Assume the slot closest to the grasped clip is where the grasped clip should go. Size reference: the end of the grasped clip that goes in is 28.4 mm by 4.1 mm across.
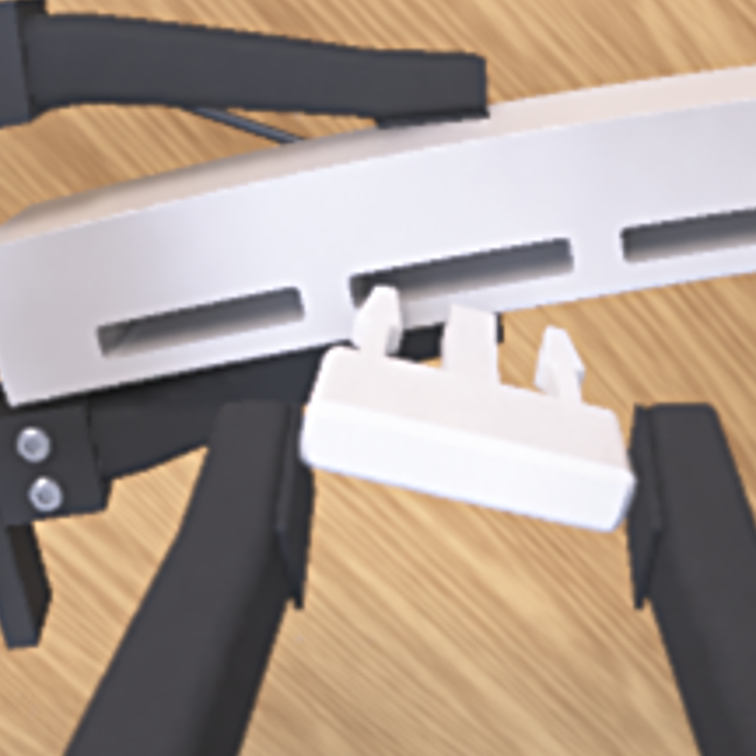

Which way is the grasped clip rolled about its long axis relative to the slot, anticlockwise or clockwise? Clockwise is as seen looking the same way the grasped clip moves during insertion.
clockwise
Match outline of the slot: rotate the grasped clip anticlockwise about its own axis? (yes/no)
yes
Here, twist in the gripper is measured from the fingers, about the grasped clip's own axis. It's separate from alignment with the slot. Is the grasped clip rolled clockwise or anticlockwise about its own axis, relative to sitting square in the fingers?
clockwise
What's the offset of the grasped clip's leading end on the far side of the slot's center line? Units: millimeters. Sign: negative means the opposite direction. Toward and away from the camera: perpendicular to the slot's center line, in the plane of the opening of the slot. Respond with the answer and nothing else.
6.1
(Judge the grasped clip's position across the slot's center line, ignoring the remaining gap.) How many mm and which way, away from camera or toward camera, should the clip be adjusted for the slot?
6.1 mm toward the camera.
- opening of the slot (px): (460, 273)
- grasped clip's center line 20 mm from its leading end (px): (468, 381)
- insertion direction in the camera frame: [-0.03, -0.44, 0.90]
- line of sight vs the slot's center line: 17°
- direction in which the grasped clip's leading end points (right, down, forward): [-0.03, -0.44, 0.90]
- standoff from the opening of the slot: 1.8 mm
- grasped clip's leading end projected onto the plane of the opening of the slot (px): (469, 318)
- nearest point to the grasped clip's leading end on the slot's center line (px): (460, 277)
